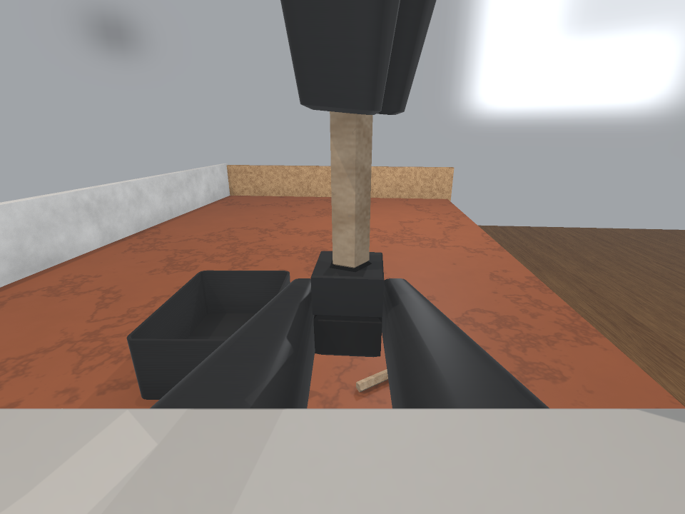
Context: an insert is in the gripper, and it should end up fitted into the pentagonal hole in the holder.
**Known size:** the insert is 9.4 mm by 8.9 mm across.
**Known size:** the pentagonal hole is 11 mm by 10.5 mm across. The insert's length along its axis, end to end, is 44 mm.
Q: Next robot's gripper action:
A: It's lined up and straight, so slide it straight in.
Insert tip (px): [349, 261]
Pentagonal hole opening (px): [349, 262]
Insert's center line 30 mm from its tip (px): [349, 136]
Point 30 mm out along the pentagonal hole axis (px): [349, 138]
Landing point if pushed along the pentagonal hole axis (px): [349, 262]
